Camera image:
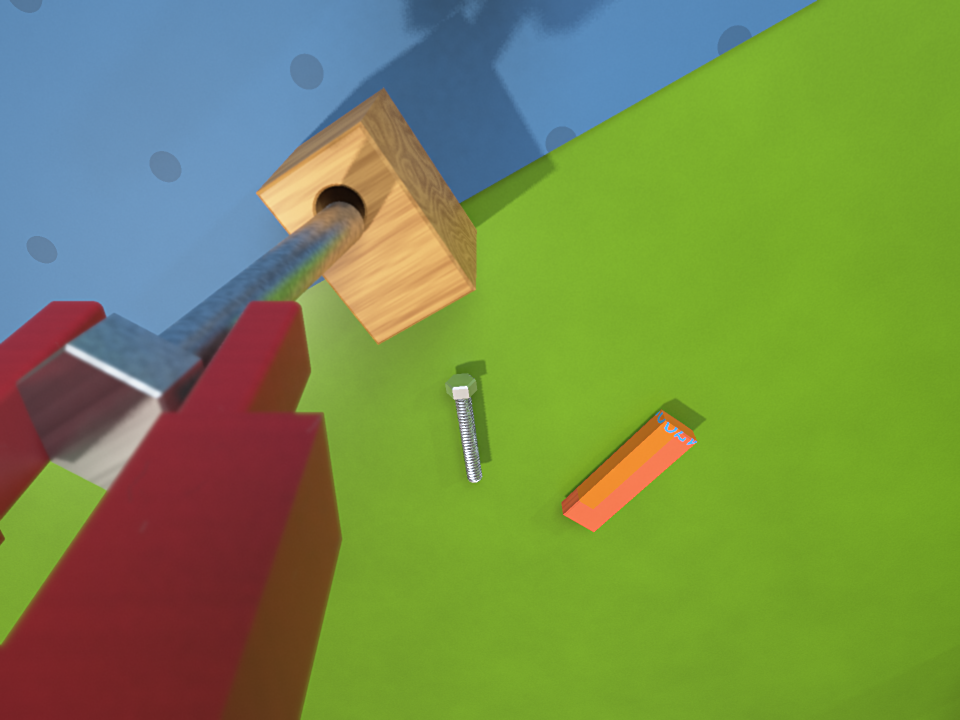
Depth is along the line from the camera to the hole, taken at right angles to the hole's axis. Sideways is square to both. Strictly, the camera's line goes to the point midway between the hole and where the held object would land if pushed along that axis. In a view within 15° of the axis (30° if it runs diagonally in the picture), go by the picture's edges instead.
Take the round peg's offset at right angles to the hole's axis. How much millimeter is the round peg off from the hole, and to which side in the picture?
2.0 mm to the right
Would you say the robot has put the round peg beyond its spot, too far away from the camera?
Yes
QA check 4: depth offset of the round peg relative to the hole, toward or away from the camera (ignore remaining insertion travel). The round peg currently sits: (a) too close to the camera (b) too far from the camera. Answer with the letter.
b
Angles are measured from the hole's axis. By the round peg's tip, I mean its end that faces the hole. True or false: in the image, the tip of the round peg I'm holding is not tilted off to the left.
True
